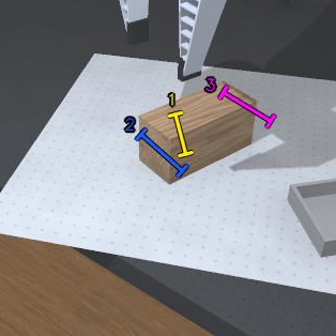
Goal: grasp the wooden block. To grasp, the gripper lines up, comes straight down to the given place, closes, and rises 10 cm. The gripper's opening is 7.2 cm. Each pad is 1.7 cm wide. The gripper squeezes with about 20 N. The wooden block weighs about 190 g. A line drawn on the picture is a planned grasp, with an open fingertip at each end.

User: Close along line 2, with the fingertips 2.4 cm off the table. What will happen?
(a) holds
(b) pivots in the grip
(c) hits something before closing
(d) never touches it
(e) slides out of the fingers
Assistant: a
